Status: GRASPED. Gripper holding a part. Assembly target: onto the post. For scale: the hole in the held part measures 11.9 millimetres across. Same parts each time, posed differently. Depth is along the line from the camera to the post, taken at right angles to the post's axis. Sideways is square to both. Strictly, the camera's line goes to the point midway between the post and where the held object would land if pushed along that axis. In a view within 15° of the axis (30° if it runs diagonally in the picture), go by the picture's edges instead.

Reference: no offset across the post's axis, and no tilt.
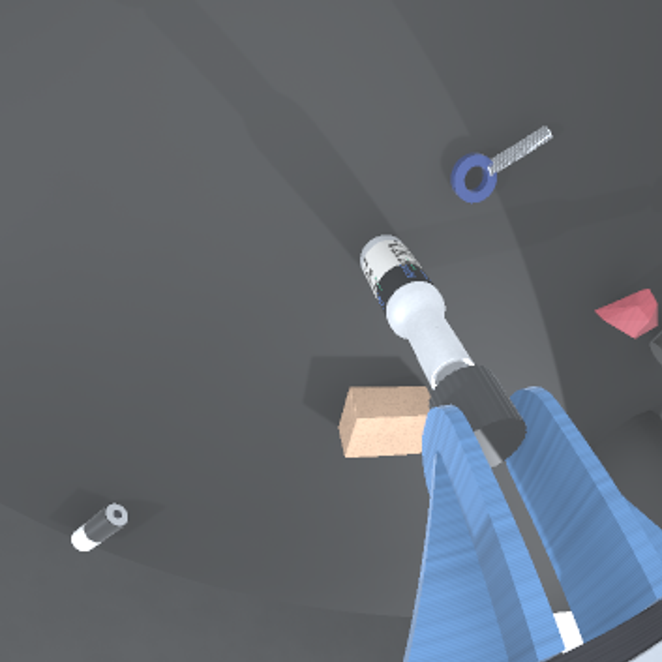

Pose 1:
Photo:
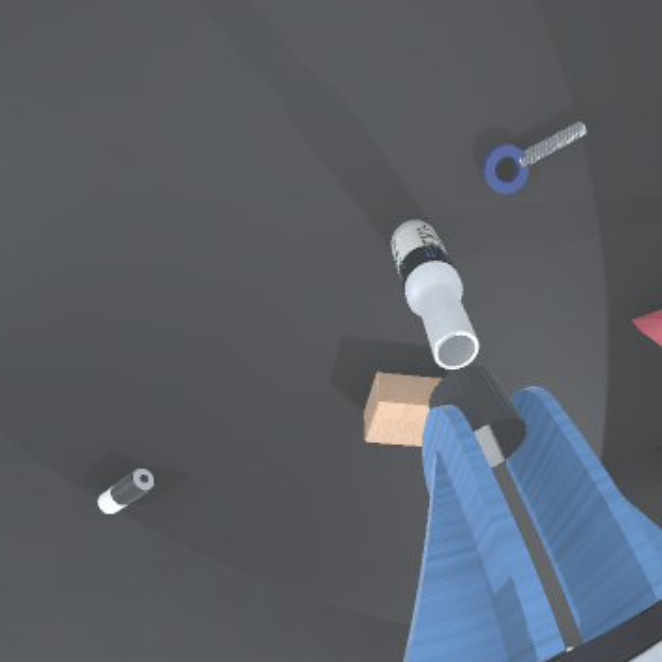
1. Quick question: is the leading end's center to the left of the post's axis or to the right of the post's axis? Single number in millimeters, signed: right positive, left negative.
-1.7

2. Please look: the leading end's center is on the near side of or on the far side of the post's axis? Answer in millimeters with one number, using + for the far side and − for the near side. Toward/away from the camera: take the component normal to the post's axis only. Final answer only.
3.9

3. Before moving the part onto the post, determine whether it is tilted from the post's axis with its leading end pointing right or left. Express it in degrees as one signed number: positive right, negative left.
-9
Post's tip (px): (456, 351)
